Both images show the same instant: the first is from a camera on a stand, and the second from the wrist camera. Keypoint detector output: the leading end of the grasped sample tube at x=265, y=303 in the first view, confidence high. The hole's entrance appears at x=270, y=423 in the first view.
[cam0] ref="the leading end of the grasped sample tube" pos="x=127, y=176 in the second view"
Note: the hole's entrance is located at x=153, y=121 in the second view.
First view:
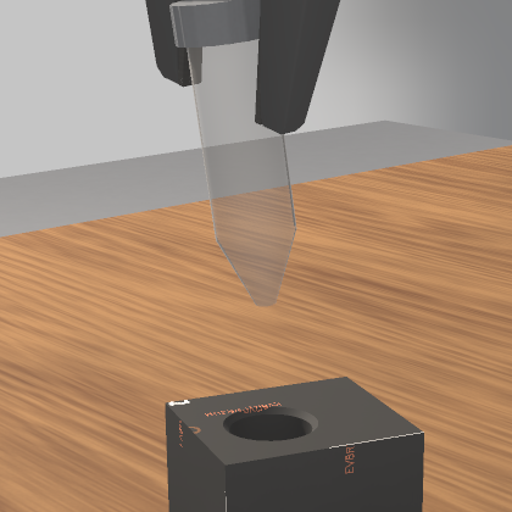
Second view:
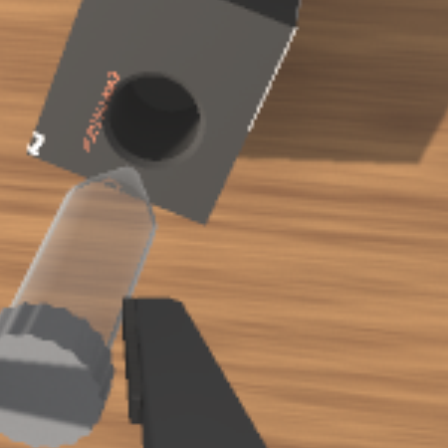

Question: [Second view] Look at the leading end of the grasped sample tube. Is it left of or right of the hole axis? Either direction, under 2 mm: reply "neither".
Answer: neither
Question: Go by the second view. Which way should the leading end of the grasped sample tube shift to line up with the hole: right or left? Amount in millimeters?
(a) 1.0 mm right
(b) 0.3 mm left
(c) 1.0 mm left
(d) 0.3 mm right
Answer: a
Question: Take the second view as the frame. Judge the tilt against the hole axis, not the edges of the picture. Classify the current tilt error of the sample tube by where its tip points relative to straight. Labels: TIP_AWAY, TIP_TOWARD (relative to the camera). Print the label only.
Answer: TIP_TOWARD
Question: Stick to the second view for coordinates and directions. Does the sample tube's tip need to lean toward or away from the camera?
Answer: It needs to lean away from the camera.
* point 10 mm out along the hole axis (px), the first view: x=270, y=373
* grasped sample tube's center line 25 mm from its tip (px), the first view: x=247, y=171
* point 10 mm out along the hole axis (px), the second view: x=145, y=144
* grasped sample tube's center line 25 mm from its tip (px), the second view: x=89, y=262
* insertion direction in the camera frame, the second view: [0.20, -0.50, 0.84]
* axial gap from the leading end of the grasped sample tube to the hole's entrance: 23.4 mm
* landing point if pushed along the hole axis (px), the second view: x=147, y=120
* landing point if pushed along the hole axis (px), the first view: x=267, y=421
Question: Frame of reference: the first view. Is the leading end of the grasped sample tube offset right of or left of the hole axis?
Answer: left
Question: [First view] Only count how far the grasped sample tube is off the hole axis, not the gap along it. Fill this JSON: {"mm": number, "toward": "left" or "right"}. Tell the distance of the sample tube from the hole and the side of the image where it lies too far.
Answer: {"mm": 0.6, "toward": "left"}
